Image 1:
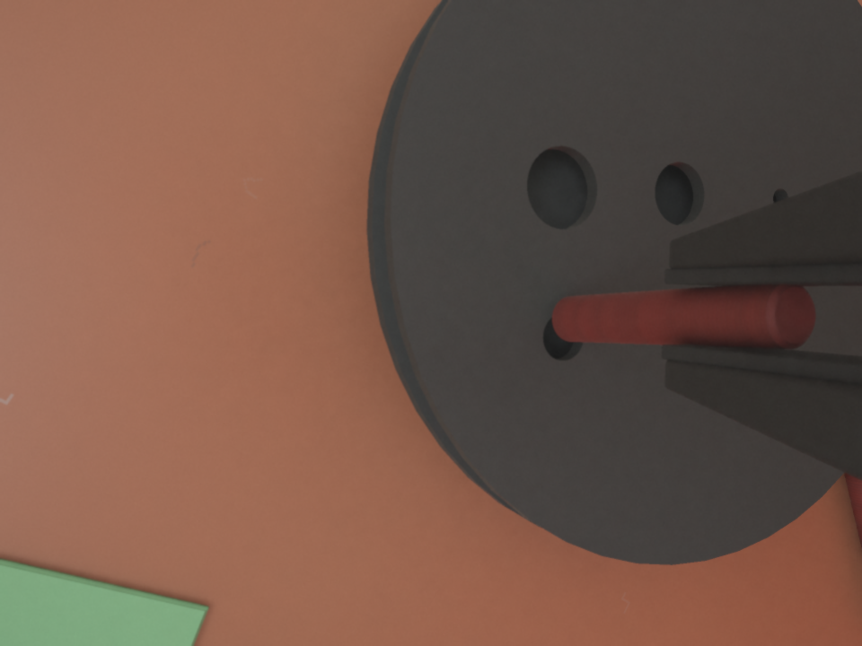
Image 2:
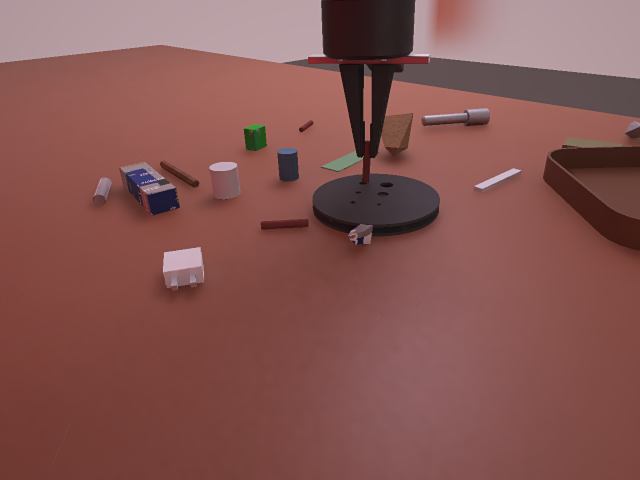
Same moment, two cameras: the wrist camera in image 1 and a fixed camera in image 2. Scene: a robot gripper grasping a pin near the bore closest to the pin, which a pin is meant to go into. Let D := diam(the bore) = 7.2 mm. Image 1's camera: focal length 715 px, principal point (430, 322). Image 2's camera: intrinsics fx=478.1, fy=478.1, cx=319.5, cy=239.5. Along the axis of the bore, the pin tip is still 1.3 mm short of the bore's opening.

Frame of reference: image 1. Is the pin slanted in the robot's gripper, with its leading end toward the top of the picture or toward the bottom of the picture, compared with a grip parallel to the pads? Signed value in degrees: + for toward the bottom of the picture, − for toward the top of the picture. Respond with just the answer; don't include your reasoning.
3
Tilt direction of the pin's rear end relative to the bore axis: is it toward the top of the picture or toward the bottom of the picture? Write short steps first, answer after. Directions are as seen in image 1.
Leading end at (569, 318)
30 mm back along its center line: (726, 316)
If it were straight, that would be at (725, 327)
The difference has a component of 11.0 px toward the top of the picture
At about 9.14 px/mm, that's 11.0 / 9.14 = 1.2 mm
Its rear end leans asin(1.2 / 30) = 2° that way, so its leading end points toward the bottom of the picture
Answer: up
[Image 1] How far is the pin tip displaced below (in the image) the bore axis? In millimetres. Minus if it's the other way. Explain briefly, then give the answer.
Leading end at (569, 318), bore at (563, 336)
Gap along the axis ≈ 1.3 mm
Pushed straight in, it lands at (564, 318)
Its miss has a component of 18.1 px toward the top of the picture
Scale that way ≈ 6.68 px/mm
Offset = 18.1 / 6.68 = 2.7 mm
Answer: -2.7
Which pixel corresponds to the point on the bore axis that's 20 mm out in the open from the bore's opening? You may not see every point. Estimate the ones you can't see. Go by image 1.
(654, 345)
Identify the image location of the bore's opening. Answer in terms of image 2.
(362, 183)
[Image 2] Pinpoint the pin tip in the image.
(365, 182)
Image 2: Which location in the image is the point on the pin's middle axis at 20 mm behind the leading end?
(366, 161)
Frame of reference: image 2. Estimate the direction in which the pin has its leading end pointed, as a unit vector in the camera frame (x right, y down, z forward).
[0.00, 0.87, 0.49]
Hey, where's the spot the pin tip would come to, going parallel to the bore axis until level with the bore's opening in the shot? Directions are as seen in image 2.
(365, 183)
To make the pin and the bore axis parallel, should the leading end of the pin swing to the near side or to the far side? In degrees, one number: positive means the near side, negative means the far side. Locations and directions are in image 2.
1
